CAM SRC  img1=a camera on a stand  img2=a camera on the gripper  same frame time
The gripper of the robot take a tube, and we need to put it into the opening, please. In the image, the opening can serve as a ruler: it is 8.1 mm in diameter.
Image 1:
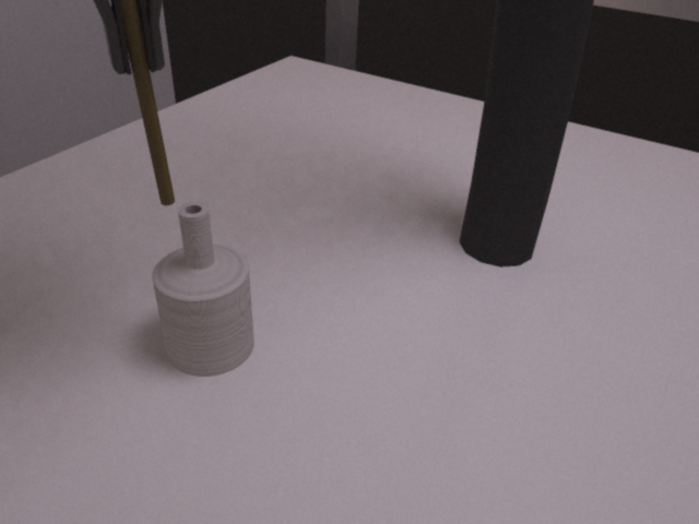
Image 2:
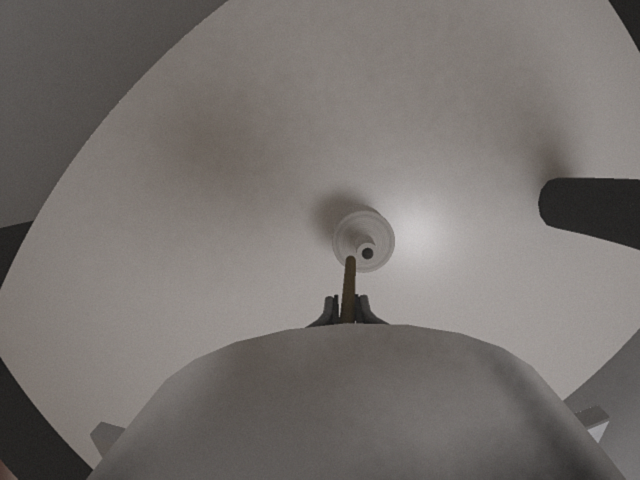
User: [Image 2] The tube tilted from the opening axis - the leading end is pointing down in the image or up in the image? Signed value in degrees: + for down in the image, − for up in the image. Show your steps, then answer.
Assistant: Leading end at x=350, y=260
50 mm back along its center line: x=348, y=293
If it were straight, that would be at x=353, y=286
The difference has a component of 7.4 px down in the image
At about 1.89 px/mm, that's 7.4 / 1.89 = 3.9 mm
Its tail end leans asin(3.9 / 50) = 4° that way, so its leading end points up in the image
Answer: -4
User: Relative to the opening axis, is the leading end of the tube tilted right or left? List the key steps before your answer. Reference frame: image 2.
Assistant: Leading end at x=350, y=260
50 mm back along its center line: x=348, y=293
If it were straight, that would be at x=353, y=286
The difference has a component of 4.4 px left
At about 2.01 px/mm, that's 4.4 / 2.01 = 2.2 mm
Its tail end leans asin(2.2 / 50) = 3° that way, so its leading end points right
Answer: Right
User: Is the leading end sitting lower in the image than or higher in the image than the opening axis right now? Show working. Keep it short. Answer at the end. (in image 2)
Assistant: Leading end at x=350, y=260, opening at x=367, y=253
Gap along the axis ≈ 7.9 mm
Pushed straight in, it lands at x=350, y=257
Its miss has a component of 3.9 px down in the image
Scale that way ≈ 1.46 px/mm
Offset = 3.9 / 1.46 = 2.7 mm
Answer: Lower
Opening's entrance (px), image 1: x=193, y=209
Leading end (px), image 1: x=167, y=201
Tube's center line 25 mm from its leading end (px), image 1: x=158, y=155
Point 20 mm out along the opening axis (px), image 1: x=188, y=172
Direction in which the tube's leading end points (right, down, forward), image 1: [-0.03, 0.75, 0.66]
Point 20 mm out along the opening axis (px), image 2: x=370, y=261
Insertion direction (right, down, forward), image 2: [0.06, -0.19, 0.98]
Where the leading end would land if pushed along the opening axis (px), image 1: x=170, y=216
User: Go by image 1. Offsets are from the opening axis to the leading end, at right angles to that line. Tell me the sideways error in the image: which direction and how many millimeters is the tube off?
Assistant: Left, 11.2 mm
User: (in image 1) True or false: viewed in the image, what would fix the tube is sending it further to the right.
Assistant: True
